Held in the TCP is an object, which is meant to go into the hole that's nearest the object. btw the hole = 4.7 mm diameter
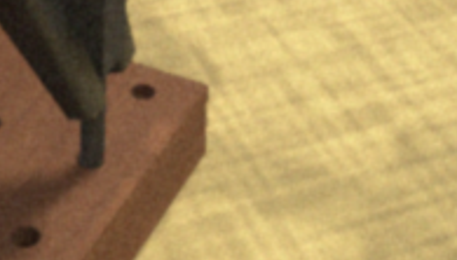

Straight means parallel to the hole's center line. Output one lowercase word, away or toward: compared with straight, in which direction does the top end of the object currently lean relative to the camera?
toward
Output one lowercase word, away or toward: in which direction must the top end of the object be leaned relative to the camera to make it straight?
away
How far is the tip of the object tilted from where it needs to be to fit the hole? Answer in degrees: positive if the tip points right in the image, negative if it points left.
-4.2°
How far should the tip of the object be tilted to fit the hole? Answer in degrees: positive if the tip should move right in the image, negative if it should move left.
+4.2°
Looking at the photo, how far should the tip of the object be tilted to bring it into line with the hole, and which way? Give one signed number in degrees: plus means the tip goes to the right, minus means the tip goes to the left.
4.2°
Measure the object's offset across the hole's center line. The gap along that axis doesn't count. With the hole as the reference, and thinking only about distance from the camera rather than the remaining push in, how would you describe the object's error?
Closer to the camera than the target
